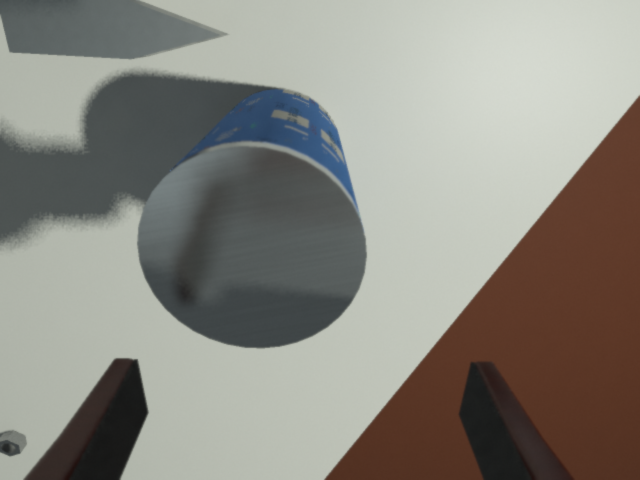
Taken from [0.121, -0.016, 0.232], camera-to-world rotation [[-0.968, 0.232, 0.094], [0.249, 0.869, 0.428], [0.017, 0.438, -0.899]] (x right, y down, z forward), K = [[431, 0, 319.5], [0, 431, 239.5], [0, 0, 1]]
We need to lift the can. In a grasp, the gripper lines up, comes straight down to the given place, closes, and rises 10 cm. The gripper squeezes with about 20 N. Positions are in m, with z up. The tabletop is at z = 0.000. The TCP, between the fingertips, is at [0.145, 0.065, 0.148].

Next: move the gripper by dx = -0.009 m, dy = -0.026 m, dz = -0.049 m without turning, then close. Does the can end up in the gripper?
No.

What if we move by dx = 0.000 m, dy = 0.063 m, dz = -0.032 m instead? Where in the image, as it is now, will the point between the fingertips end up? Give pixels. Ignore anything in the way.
[349, 442]

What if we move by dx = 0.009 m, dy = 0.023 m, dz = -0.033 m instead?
[298, 370]

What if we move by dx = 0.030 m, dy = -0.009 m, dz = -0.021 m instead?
[203, 333]
